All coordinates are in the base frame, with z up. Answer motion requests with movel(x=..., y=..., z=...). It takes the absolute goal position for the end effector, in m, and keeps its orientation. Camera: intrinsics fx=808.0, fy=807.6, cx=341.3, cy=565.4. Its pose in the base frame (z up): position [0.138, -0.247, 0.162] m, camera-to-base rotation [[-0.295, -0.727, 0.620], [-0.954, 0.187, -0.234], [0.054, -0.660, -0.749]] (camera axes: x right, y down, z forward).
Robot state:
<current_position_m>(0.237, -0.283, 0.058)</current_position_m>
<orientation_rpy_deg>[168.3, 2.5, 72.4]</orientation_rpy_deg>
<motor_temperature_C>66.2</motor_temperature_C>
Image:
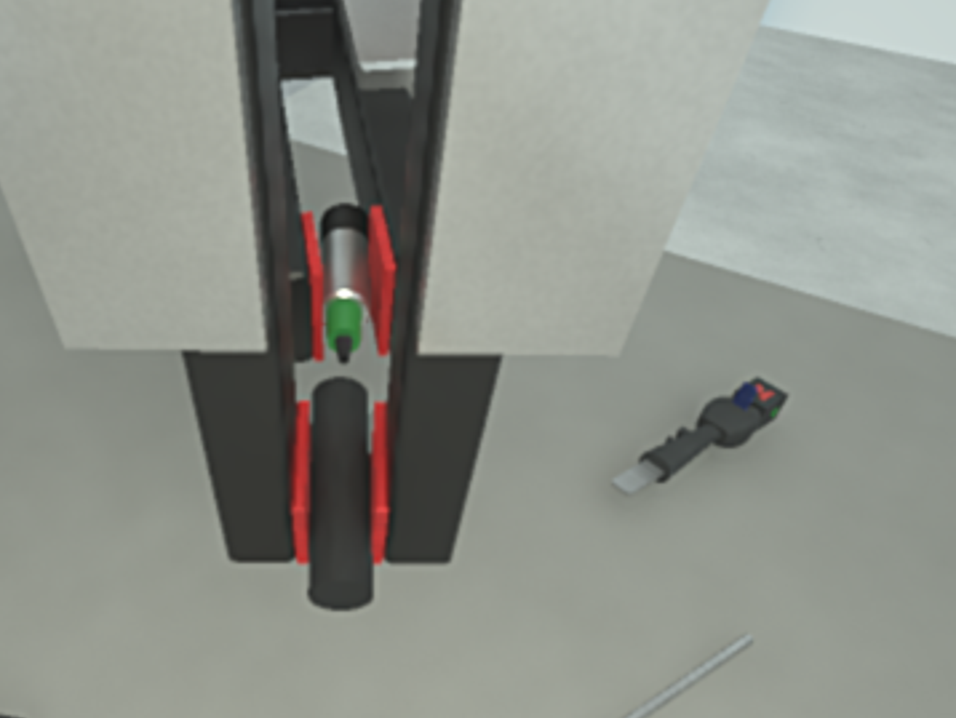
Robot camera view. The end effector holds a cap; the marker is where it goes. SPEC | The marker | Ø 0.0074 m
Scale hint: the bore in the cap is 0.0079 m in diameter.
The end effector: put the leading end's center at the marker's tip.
movel(x=0.242, y=-0.285, z=0.063)
